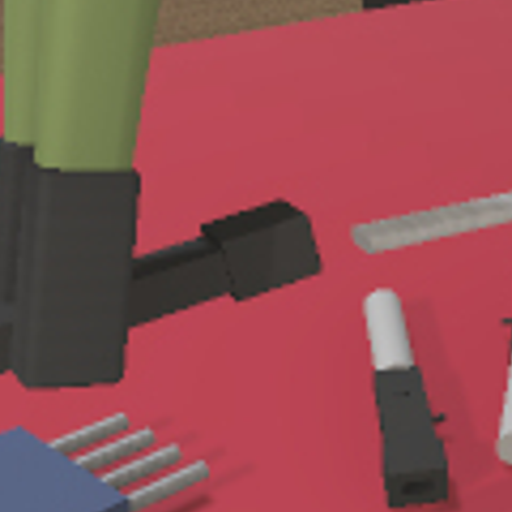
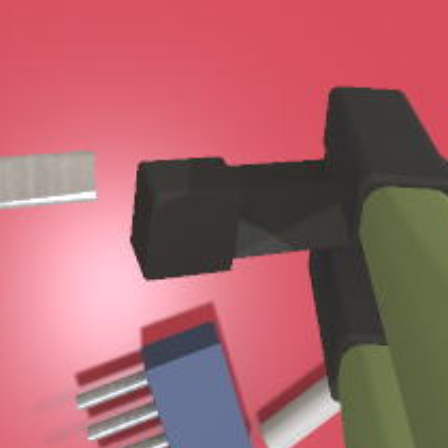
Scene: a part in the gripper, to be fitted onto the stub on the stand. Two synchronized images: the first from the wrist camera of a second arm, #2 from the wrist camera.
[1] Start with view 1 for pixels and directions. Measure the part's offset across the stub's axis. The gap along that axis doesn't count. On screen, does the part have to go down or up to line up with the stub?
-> Down

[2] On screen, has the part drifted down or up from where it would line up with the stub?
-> Up

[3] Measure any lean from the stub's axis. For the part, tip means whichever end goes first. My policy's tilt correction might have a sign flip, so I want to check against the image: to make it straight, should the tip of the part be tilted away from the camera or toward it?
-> The tip should be tilted away from the camera.

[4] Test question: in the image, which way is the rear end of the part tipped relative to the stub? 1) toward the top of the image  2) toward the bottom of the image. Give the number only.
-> 2

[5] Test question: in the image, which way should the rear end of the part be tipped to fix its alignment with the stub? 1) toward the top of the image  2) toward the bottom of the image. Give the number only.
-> 1

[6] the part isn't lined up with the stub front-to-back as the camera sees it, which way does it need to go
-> forward, toward the camera

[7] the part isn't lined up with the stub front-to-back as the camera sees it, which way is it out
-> back, away from the camera
